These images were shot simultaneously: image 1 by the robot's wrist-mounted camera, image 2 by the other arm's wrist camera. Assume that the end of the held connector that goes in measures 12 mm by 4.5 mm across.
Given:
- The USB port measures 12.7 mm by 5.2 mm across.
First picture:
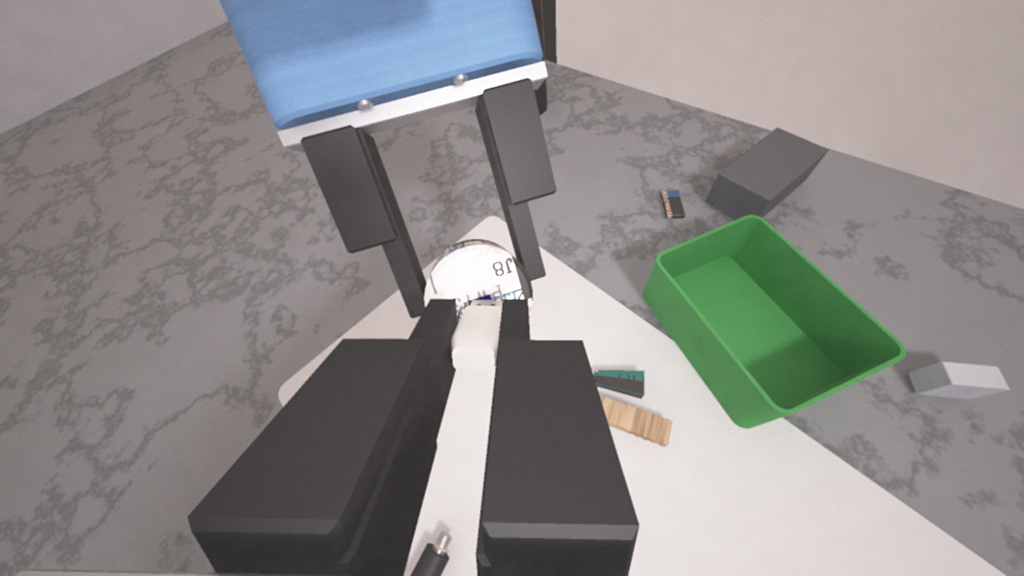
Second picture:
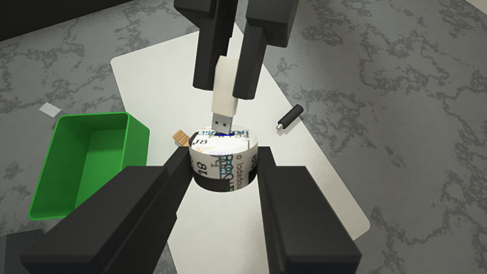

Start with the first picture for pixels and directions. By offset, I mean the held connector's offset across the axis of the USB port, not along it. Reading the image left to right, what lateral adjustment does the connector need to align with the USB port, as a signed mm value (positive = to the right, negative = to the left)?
-2 mm
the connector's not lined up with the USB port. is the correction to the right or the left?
to the left
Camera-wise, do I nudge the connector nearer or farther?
nearer
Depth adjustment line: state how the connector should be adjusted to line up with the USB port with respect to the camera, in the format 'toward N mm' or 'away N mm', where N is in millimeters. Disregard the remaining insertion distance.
toward 1 mm
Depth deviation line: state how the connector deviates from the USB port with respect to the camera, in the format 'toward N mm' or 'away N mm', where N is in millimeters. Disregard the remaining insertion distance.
away 1 mm
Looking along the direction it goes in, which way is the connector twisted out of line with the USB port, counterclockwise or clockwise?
It's twisted 16° clockwise out of line.
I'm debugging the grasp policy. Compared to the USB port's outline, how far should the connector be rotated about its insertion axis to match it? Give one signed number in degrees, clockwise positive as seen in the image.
-16°
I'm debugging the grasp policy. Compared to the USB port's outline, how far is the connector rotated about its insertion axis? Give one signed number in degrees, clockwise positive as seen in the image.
16°
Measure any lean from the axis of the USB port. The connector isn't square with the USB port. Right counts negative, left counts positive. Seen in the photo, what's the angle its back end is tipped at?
11°
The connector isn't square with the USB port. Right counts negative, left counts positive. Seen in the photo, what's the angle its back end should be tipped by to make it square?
-11°
